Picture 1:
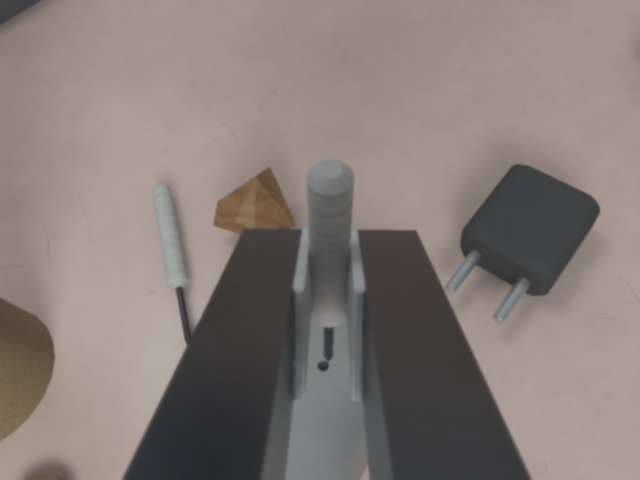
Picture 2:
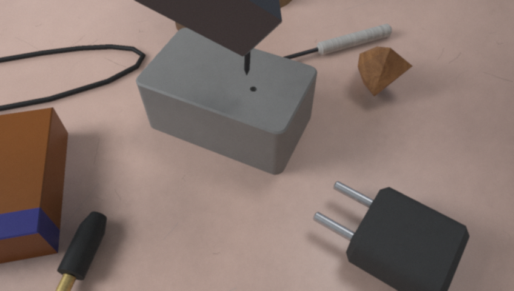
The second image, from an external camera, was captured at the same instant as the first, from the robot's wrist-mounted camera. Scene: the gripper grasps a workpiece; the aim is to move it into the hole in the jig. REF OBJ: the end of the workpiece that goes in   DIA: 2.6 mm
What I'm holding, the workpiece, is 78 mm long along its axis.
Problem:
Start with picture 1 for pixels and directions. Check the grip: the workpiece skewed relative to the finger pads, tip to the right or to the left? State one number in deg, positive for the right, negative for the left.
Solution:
0

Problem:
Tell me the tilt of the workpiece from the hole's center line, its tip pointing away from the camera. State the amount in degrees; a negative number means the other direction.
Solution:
-1

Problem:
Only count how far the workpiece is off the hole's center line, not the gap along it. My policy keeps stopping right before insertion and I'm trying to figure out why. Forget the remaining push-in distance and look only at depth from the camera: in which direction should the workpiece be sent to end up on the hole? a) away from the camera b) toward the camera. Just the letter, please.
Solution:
a

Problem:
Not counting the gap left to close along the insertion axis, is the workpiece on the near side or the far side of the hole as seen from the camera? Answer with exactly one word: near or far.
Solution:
near

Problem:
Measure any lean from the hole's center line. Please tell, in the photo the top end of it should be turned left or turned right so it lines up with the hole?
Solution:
left

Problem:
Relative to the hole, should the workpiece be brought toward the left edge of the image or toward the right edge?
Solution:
It should be brought toward the left edge.

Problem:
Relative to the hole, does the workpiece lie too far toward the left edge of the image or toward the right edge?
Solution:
It lies too far toward the right edge.
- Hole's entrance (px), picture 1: x=323, y=365
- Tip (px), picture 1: x=328, y=361
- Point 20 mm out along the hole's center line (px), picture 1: x=315, y=338
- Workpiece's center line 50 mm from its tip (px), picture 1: x=329, y=261
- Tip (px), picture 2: x=246, y=75
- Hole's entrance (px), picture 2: x=253, y=88
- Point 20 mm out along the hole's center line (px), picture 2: x=252, y=56
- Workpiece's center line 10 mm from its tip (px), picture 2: x=247, y=59
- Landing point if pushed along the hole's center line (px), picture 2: x=247, y=93
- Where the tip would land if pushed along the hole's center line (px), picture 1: x=332, y=375
